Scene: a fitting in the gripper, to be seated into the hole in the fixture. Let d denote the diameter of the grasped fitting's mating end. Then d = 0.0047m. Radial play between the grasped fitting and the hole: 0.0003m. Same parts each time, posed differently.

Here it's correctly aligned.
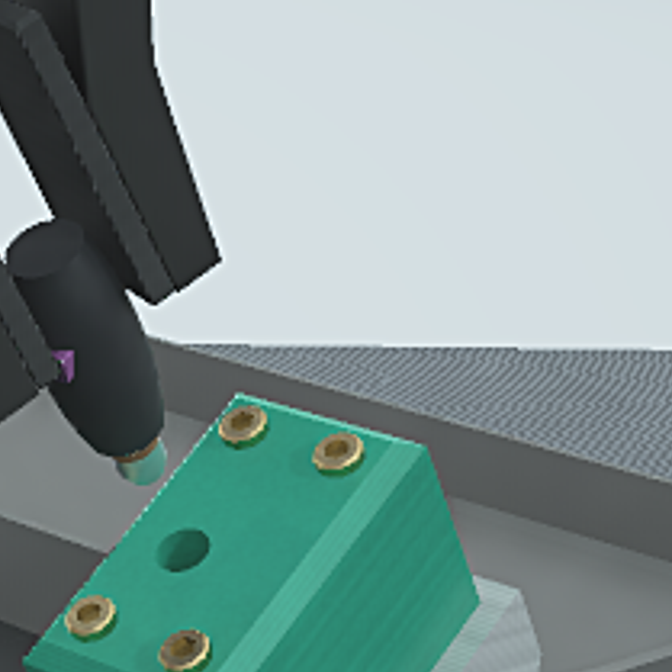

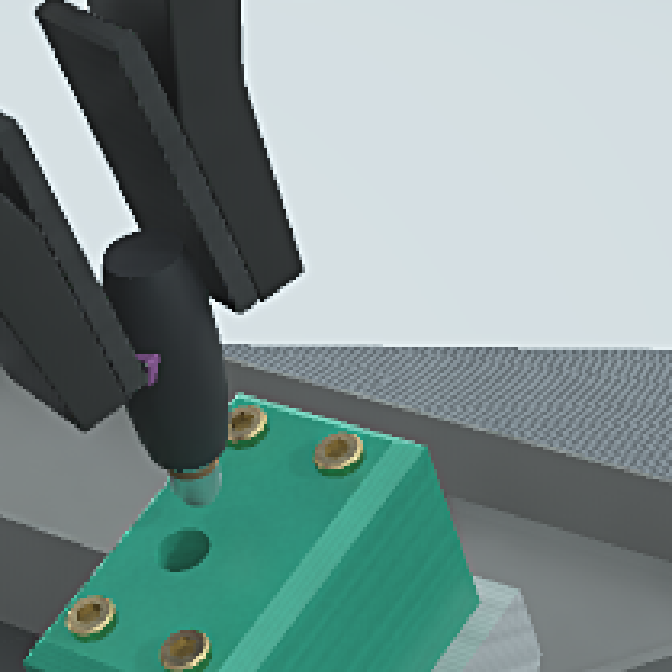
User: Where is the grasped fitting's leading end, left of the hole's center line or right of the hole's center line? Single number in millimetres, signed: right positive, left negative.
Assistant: 4
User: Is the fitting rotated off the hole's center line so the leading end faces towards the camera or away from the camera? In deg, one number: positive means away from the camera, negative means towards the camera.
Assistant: -3
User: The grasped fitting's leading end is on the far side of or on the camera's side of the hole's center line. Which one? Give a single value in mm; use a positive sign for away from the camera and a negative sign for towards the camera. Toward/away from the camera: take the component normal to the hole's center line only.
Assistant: 2

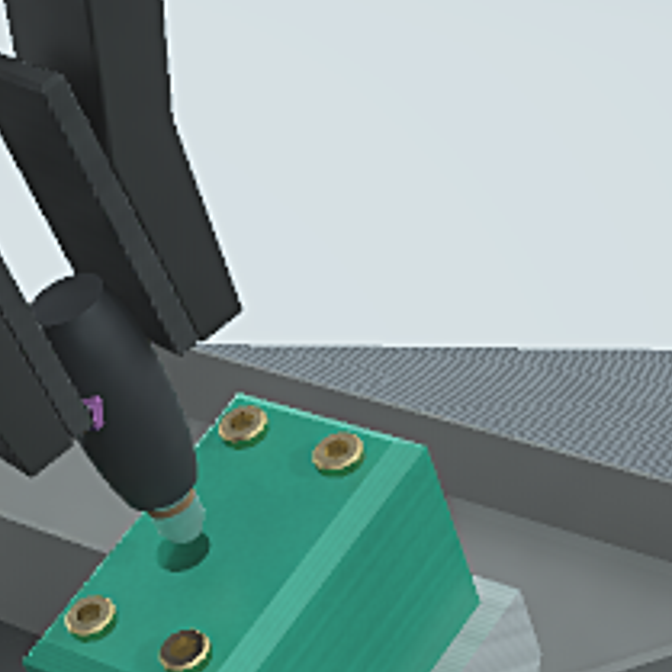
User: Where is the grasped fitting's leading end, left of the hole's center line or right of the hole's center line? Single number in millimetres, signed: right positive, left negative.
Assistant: 1
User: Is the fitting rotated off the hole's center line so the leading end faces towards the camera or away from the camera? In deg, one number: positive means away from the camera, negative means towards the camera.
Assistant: -8
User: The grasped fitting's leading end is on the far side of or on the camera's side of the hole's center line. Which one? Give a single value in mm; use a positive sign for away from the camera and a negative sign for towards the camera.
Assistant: -1

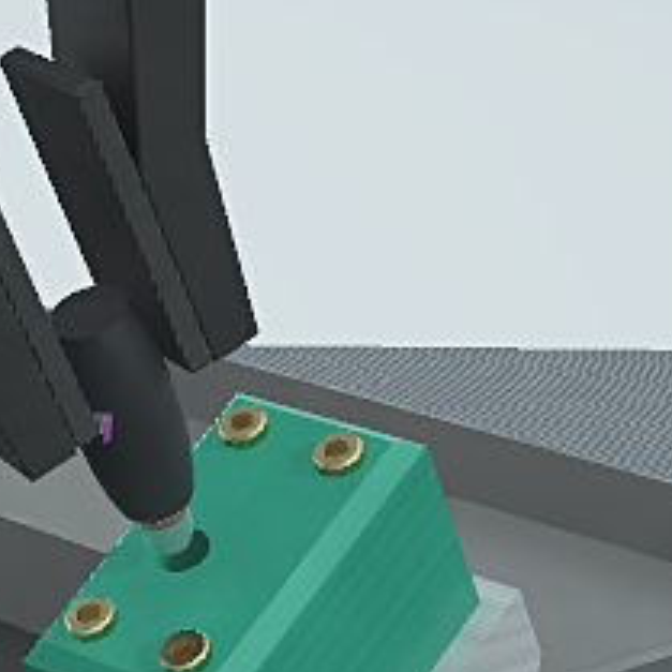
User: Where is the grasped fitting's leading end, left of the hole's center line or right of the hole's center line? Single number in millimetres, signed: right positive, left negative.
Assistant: 0
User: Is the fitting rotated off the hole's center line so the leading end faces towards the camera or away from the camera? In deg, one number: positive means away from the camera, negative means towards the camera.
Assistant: -3
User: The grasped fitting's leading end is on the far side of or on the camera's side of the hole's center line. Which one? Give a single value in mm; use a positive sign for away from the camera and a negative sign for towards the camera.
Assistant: -1
